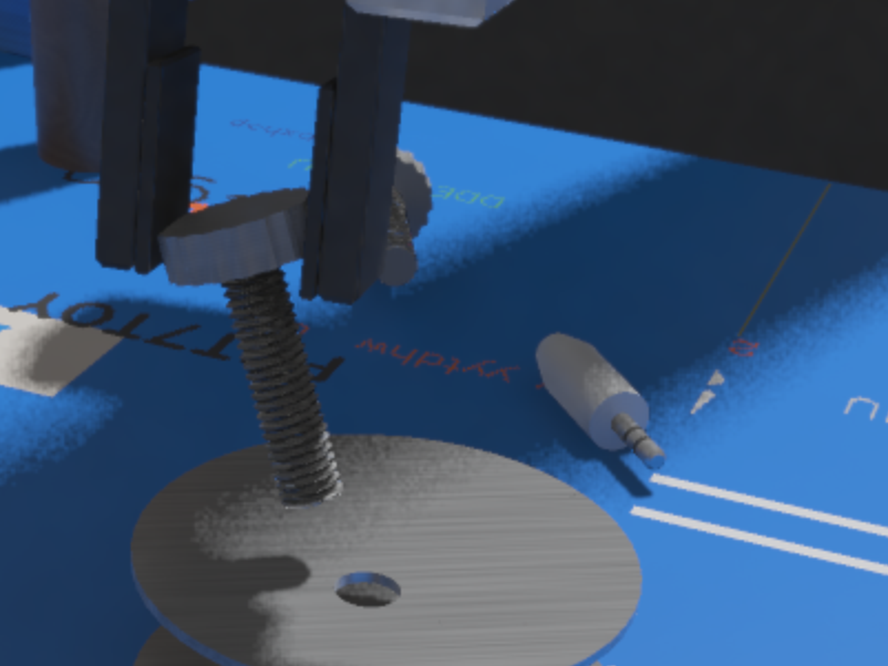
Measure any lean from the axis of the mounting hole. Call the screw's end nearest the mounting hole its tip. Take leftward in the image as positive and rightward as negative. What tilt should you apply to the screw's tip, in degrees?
18°
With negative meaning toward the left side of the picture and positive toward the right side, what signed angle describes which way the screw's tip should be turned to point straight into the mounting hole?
-18°
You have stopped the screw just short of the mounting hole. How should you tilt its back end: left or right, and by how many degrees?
Right, 18°
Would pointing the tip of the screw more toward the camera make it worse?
Yes
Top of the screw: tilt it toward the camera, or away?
Toward
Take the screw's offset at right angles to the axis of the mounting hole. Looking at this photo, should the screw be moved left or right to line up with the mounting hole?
It should be moved right.
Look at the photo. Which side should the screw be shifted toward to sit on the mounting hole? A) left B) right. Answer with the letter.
B
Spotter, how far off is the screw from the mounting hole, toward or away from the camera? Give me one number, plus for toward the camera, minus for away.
-6.4 mm
